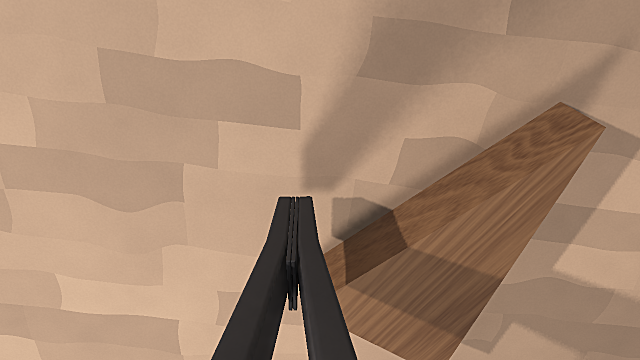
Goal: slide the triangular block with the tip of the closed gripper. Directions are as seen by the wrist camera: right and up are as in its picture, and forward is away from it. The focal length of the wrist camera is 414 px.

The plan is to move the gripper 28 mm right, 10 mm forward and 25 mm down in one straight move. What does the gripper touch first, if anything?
The triangular block

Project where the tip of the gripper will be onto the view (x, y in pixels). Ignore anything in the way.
(367, 277)
